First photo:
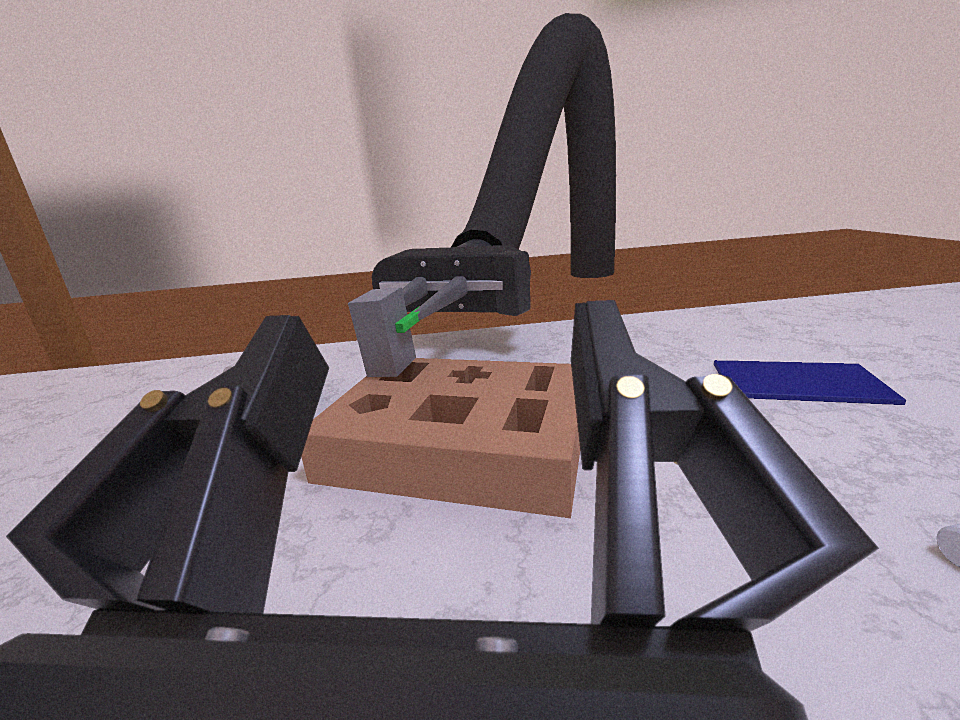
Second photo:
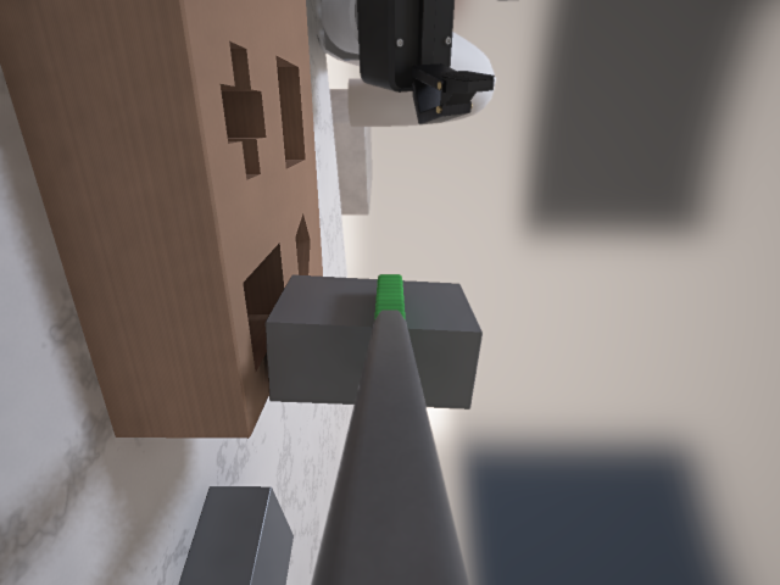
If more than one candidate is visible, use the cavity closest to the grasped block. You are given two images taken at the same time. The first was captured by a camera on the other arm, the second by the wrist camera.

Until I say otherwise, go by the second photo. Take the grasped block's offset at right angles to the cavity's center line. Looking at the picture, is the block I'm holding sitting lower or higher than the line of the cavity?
lower
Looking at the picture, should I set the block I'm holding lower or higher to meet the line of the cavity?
higher
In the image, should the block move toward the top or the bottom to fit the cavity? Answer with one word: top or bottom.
top
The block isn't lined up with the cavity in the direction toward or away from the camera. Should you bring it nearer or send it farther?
Nearer
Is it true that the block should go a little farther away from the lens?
No
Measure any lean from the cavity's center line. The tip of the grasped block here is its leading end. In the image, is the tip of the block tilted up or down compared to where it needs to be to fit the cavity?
up
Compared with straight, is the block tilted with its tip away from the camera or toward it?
It's tilted with its tip toward the camera.
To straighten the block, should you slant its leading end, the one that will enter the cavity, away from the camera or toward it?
away
